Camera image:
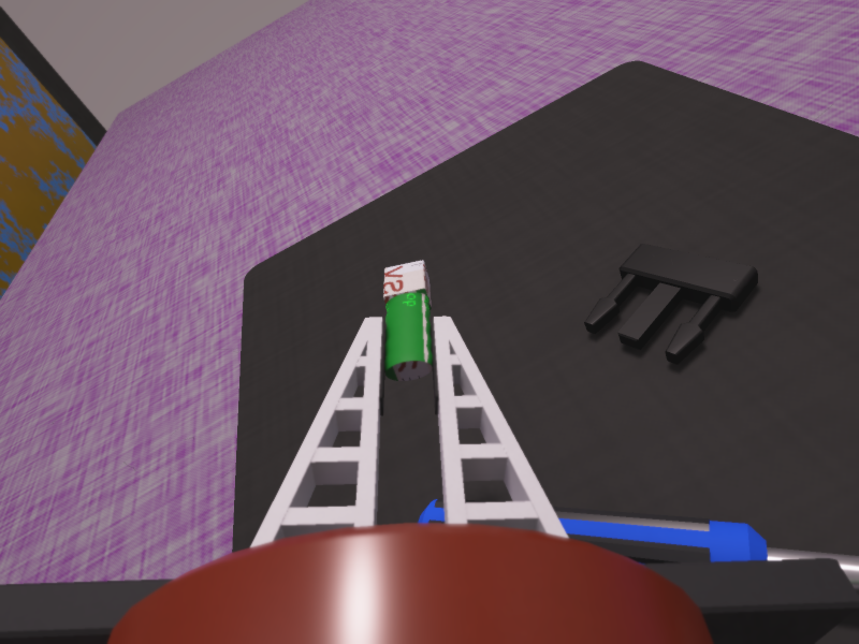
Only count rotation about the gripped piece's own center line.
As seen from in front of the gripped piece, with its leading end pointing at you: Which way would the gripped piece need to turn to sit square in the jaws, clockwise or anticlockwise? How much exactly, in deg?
13.8° anticlockwise

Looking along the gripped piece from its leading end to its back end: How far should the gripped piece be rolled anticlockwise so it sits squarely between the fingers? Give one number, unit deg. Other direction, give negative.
13.8
